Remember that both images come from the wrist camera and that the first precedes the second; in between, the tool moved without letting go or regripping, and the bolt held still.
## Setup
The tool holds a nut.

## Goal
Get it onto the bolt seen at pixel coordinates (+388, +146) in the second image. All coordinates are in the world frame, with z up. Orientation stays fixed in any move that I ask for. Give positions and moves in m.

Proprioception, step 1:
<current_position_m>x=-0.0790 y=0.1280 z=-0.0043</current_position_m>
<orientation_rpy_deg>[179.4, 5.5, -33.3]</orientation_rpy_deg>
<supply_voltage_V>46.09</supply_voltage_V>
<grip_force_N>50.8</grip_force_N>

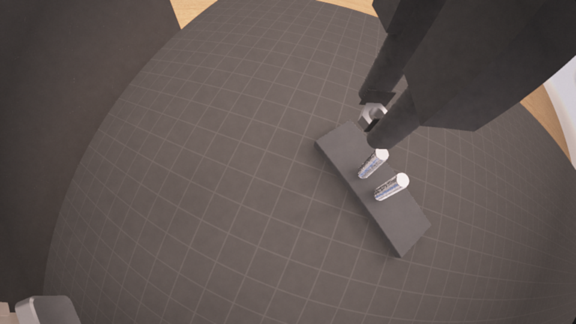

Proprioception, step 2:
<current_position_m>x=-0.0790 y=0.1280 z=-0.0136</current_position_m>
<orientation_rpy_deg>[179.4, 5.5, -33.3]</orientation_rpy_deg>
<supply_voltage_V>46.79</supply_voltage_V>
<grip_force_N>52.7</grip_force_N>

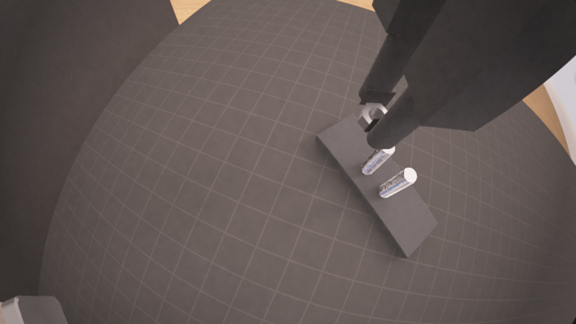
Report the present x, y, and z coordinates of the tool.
x=-0.0790 y=0.1280 z=-0.0136
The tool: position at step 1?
x=-0.0790 y=0.1280 z=-0.0043
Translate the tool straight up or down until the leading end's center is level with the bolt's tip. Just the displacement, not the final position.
x=0.0000 y=0.0000 z=-0.0061
